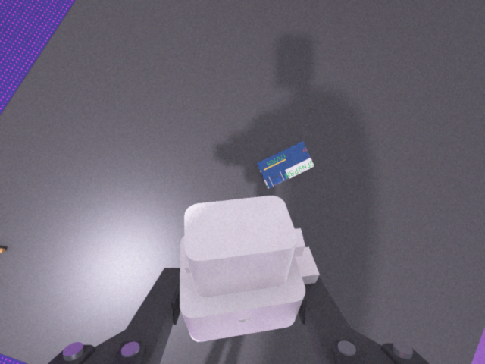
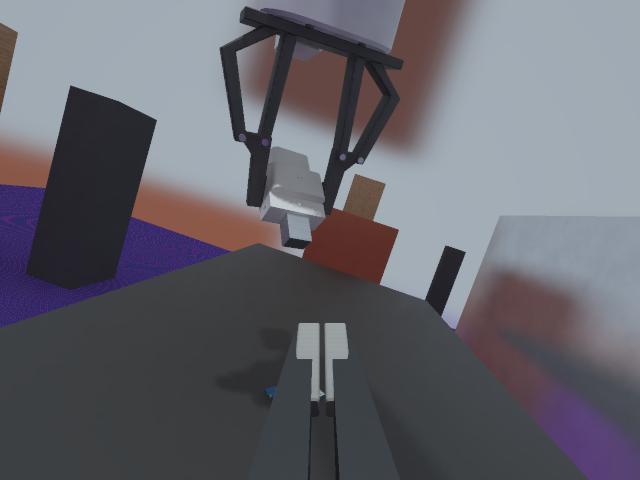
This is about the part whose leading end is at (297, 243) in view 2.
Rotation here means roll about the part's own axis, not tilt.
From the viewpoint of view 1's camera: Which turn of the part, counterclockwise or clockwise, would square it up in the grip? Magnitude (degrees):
clockwise, 9°
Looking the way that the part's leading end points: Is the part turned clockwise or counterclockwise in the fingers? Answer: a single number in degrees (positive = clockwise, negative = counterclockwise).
-9
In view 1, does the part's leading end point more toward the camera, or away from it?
away
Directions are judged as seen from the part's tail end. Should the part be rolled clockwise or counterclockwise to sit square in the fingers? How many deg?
clockwise, 9°
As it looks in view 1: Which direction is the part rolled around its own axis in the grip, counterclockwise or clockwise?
counterclockwise
